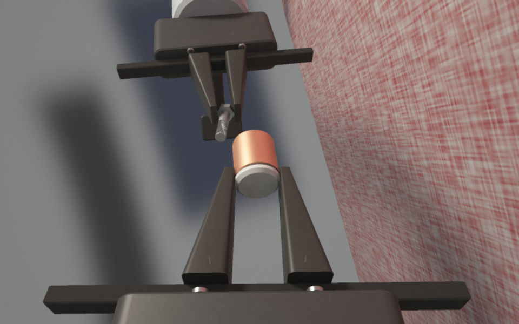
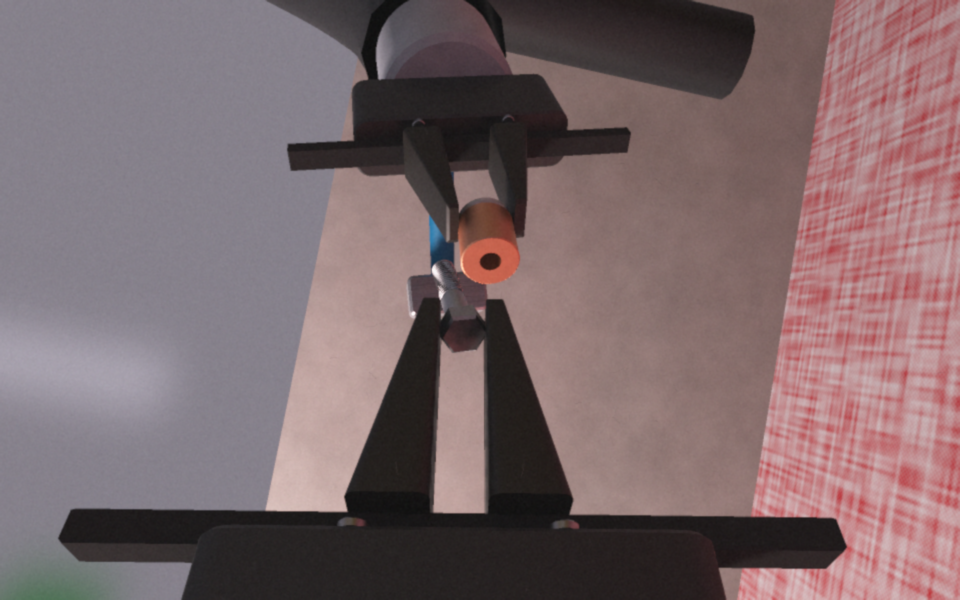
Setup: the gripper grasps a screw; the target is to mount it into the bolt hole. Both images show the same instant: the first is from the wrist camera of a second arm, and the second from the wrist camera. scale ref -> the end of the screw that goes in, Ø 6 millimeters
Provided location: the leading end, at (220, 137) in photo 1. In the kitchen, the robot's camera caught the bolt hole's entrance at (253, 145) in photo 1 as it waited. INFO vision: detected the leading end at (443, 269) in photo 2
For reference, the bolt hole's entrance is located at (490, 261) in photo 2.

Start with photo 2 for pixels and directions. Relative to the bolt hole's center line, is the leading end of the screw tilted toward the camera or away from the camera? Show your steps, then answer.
If it were straight, the screw would be seen about 38° from end-on
It's seen about 29° from end-on
Its rear end leans 38 - 29 = 9° toward the camera, so its leading end points away from the camera
=> Away
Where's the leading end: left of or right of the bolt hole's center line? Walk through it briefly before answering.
Leading end at (443, 269), bolt hole at (490, 261)
Gap along the axis ≈ 28.9 mm
Pushed straight in, it lands at (439, 208)
Its miss has a component of 44.8 px left
Scale that way ≈ 3.34 px/mm
Offset = 44.8 / 3.34 = 13.4 mm
=> Left
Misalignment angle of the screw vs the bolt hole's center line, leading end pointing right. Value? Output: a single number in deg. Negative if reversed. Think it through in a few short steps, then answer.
Leading end at (443, 269)
30 mm back along its center line: (463, 332)
If it were straight, that would be at (448, 351)
The difference has a component of 18.1 px right
At about 4.55 px/mm, that's 18.1 / 4.55 = 4.0 mm
Its rear end leans asin(4.0 / 30) = 8° that way, so its leading end points left
=> -8
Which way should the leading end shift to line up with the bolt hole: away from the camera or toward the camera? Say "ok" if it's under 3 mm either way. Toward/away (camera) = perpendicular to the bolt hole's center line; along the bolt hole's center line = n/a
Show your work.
Leading end at (443, 269), bolt hole at (490, 261)
Gap along the axis ≈ 28.9 mm
Pushed straight in, it lands at (439, 208)
Its miss has a component of 58.2 px toward the camera
Scale that way ≈ 2.75 px/mm
Offset = 58.2 / 2.75 = 21.2 mm
=> Away
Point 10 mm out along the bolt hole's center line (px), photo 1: (251, 130)
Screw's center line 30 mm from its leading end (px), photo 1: (225, 111)
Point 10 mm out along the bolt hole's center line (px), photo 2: (493, 281)
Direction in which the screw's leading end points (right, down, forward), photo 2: [-0.20, -0.50, 0.85]
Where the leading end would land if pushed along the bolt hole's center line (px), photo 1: (221, 177)
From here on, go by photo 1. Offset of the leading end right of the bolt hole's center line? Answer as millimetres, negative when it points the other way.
-15.6
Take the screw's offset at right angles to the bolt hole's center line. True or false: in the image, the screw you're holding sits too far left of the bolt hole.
True
